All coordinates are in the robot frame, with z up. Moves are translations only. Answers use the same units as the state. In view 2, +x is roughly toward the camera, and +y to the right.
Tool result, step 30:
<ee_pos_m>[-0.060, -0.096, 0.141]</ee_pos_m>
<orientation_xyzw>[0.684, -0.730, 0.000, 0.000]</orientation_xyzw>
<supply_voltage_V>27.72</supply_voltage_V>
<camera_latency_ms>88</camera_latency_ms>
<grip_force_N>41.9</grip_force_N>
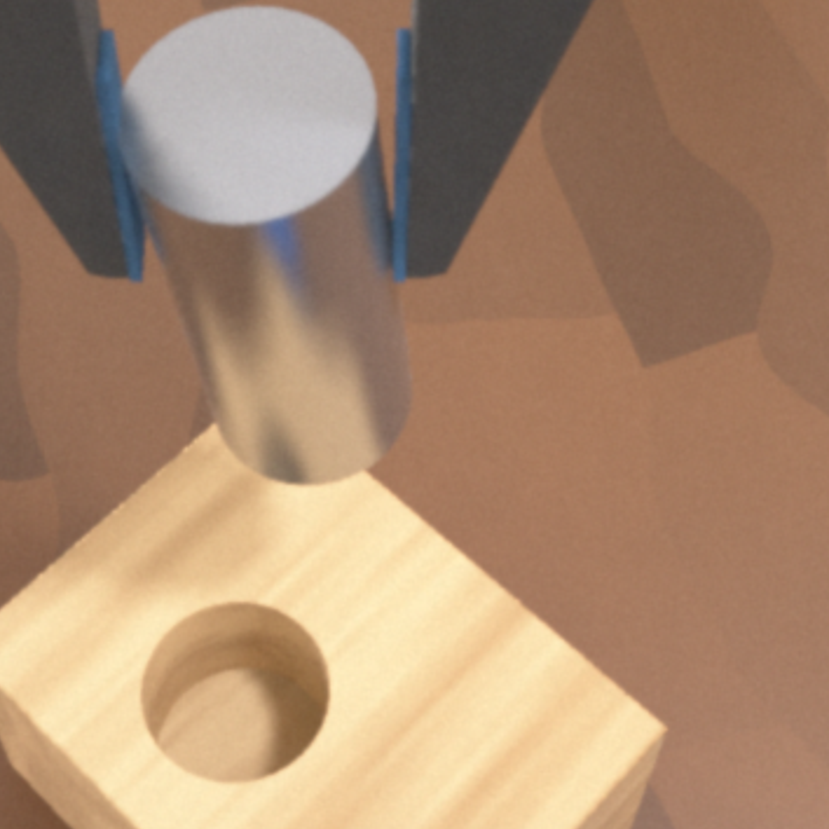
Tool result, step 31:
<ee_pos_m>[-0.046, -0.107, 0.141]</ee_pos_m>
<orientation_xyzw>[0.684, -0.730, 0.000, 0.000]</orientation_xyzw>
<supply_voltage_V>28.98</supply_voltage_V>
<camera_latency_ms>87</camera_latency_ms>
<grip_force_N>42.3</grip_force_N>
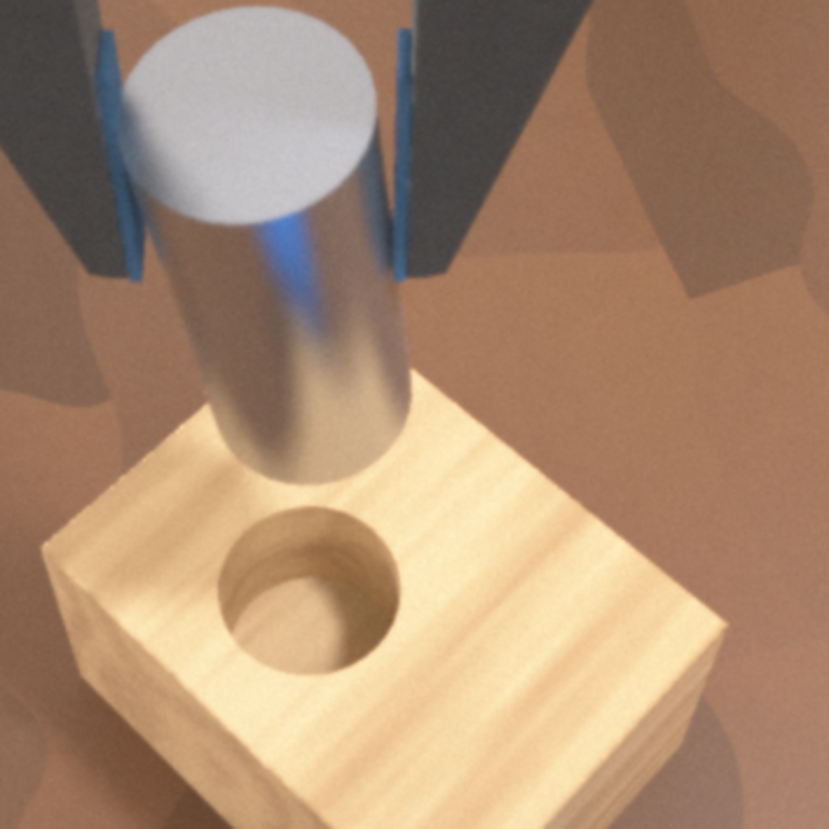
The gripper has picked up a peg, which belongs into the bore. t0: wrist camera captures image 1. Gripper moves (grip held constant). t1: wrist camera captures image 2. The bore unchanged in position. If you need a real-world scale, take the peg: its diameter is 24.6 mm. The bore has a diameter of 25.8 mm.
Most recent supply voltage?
28.98 V
